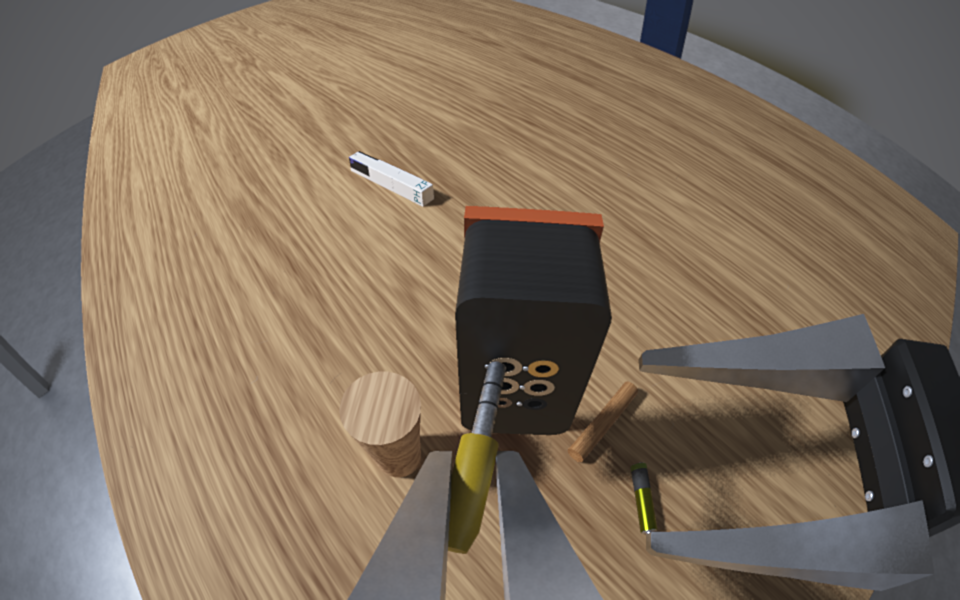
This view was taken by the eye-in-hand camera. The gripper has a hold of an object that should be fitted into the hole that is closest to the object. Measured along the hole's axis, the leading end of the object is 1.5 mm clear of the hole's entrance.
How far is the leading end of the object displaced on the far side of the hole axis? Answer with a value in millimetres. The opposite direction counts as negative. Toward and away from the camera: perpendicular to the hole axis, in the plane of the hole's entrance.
-4
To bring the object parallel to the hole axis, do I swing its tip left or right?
left
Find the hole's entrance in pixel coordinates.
(505, 367)
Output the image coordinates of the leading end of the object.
(497, 364)
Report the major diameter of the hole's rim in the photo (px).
19 px
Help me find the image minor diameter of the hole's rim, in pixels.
10 px
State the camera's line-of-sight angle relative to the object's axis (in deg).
57°
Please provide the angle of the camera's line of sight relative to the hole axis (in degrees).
58°
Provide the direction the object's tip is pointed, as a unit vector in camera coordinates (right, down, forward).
[0.21, -0.74, 0.64]
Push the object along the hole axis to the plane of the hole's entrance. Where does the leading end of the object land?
(497, 361)
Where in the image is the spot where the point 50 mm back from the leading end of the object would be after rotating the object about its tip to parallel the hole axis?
(490, 503)
